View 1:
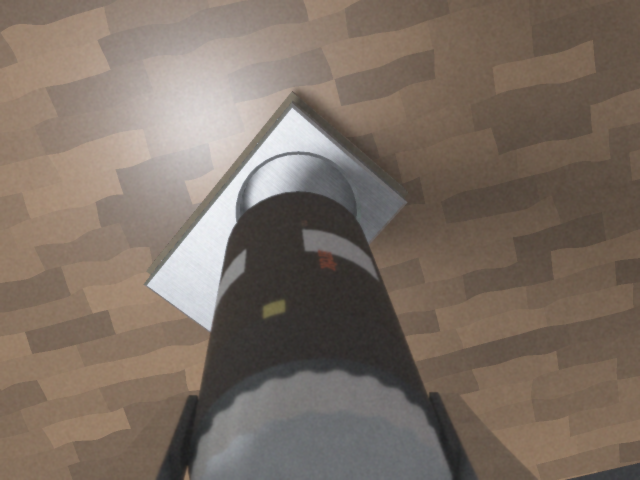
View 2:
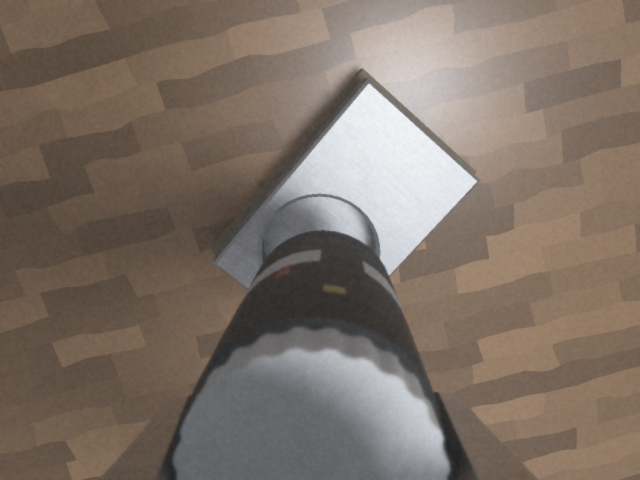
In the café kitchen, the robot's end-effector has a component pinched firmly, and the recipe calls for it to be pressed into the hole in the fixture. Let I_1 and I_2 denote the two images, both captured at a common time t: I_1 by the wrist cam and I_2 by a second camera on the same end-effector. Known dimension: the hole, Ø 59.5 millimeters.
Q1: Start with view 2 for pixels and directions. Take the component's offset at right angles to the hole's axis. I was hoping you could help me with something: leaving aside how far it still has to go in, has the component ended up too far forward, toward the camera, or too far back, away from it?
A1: forward

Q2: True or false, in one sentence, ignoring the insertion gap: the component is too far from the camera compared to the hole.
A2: False, it is not too far from the camera.

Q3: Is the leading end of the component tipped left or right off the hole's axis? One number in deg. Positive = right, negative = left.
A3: +2

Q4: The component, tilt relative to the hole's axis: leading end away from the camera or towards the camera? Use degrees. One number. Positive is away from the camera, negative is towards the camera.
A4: +7

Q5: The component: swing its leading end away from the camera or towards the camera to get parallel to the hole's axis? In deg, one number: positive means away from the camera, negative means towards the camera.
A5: -7

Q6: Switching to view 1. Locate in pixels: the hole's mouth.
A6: (298, 214)

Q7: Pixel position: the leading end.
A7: (297, 257)

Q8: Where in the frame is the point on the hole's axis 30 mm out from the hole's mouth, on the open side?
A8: (297, 230)

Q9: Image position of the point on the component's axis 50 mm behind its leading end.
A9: (303, 322)

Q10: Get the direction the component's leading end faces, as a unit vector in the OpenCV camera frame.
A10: [-0.08, -0.39, 0.92]

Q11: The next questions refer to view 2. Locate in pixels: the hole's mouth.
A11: (319, 253)

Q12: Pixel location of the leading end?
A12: (322, 297)

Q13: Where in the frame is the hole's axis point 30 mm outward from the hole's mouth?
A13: (320, 274)

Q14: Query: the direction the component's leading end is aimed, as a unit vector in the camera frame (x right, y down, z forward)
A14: [0.02, -0.18, 0.98]

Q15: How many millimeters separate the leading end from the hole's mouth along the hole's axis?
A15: 62.8 mm

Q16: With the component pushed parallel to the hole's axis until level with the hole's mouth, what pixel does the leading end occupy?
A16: (319, 250)

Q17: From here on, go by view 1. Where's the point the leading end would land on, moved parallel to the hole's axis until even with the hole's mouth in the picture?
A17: (298, 218)

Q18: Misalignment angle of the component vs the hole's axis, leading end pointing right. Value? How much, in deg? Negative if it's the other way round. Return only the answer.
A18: -3
